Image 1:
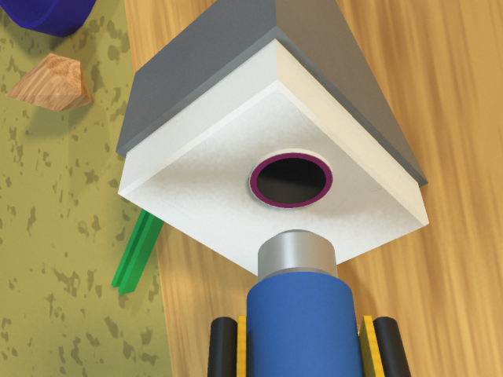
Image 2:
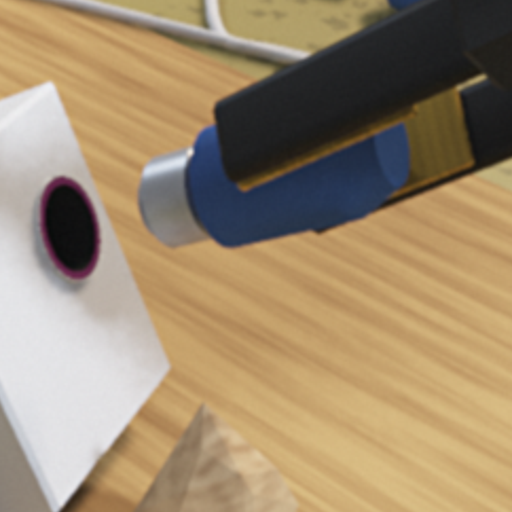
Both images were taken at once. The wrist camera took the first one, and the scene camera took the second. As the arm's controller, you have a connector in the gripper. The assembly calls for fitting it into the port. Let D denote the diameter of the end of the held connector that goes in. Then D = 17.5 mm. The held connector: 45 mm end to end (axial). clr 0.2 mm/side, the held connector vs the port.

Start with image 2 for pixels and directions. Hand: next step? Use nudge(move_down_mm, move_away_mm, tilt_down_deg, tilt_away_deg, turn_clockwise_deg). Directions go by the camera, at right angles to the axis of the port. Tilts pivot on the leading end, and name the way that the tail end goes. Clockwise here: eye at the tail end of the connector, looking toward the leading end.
nudge(0.0, 0.0, 0, 0, 0)
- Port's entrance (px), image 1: (291, 182)
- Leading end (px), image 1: (295, 244)
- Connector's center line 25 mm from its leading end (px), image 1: (302, 349)
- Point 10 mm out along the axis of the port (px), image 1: (293, 212)
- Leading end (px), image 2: (154, 205)
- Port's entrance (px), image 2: (70, 228)
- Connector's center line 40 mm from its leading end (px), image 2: (363, 150)
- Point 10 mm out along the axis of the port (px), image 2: (112, 216)
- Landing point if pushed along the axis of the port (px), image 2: (70, 228)
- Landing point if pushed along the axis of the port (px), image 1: (291, 182)
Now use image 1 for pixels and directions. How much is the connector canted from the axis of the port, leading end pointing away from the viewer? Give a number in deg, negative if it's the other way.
0
